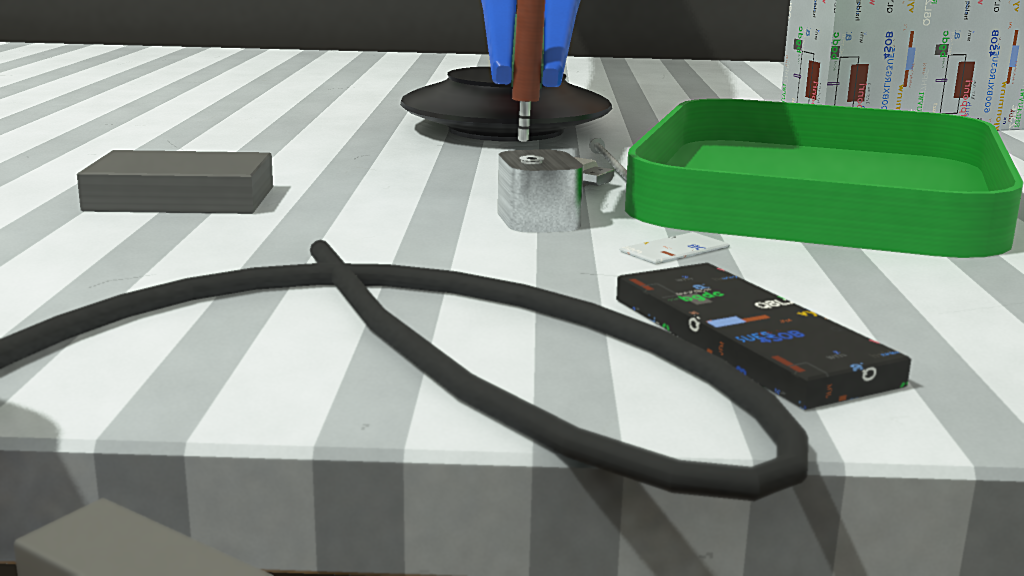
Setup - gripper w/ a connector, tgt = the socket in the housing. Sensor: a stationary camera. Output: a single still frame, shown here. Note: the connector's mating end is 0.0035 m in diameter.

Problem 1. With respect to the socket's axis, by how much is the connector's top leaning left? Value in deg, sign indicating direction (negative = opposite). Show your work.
Lower end at [523, 140]
30 mm back along its center line: [528, 50]
If it were straight, that would be at [525, 50]
The difference has a component of 3.2 px right
At about 3.04 px/mm, that's 3.2 / 3.04 = 1.1 mm
Its top leans asin(1.1 / 30) = 2° that way, so its lower end points left
So: -2
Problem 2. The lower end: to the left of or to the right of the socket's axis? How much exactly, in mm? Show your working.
Lower end at [523, 140], socket at [531, 158]
Gap along the axis ≈ 7.1 mm
Pushed straight in, it lands at [522, 161]
Its miss has a component of 9.0 px left
Scale that way ≈ 2.92 px/mm
Offset = 9.0 / 2.92 = 3.1 mm
So: 3.1 mm left
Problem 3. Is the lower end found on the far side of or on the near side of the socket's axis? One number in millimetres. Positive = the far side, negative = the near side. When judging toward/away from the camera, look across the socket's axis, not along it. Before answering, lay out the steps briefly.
Lower end at [523, 140], socket at [531, 158]
Gap along the axis ≈ 7.1 mm
Pushed straight in, it lands at [522, 161]
Its miss has a component of 3.4 px to the near side
Scale that way ≈ 0.63 px/mm
Offset = 3.4 / 0.63 = 5.4 mm
So: -5.4
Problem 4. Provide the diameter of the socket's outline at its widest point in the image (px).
11
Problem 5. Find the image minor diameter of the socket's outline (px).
2
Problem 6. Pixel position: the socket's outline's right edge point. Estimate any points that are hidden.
[537, 158]
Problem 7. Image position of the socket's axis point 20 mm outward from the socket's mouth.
[533, 100]
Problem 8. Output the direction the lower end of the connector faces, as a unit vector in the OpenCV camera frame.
[-0.06, 0.94, 0.32]
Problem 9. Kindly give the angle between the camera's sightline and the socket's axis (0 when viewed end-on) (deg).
78
